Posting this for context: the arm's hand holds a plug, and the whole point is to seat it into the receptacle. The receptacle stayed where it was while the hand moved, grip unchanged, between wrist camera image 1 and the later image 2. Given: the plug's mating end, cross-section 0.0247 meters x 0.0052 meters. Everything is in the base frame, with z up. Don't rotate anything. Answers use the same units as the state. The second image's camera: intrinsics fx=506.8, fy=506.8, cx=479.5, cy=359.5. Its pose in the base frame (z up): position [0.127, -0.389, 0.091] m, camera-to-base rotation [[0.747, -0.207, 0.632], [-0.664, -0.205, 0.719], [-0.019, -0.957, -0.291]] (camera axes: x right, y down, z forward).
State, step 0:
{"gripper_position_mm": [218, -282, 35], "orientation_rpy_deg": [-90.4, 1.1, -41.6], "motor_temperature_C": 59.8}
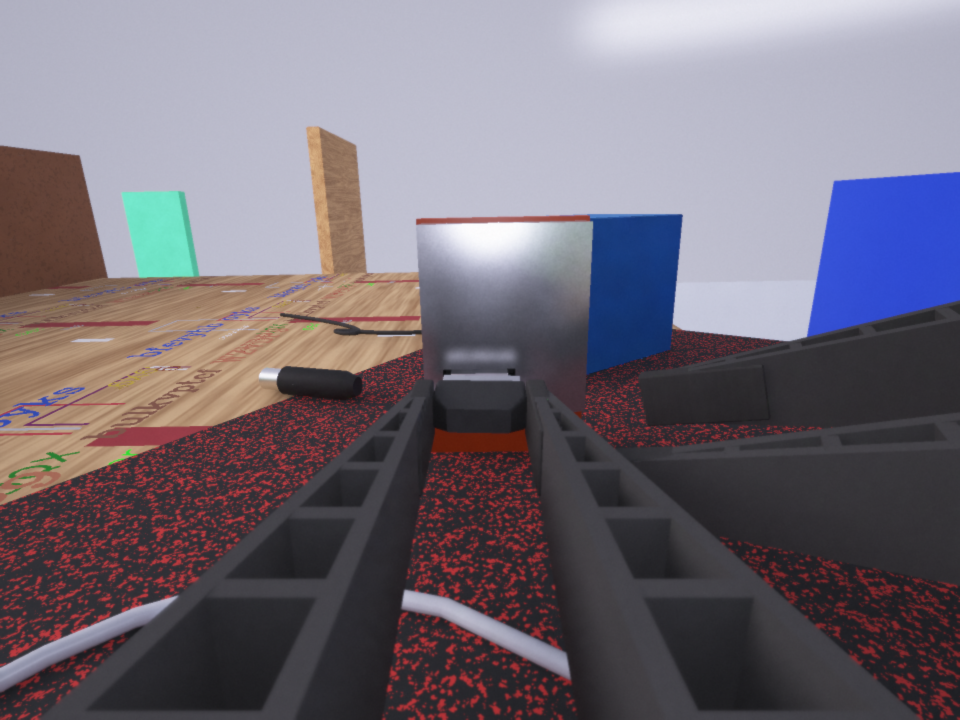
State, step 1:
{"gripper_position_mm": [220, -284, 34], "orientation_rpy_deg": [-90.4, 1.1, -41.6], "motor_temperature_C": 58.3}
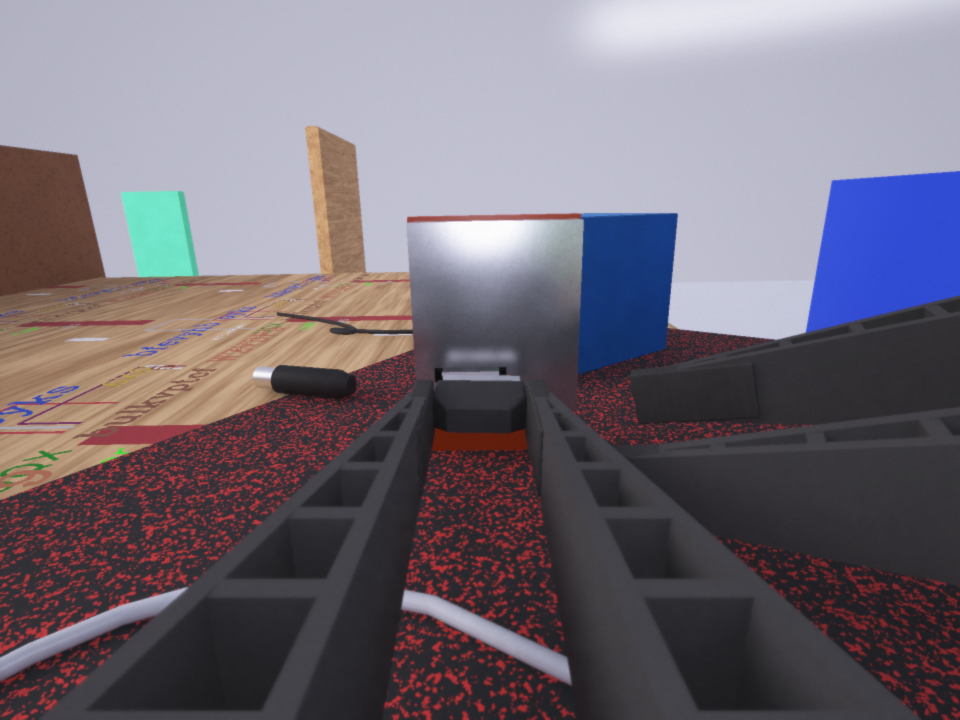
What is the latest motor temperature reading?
58.3 C
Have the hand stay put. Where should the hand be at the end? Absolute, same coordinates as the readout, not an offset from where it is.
[220, -284, 34]
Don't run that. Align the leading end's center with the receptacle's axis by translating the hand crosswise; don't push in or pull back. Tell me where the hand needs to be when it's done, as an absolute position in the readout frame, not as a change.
[217, -281, 34]
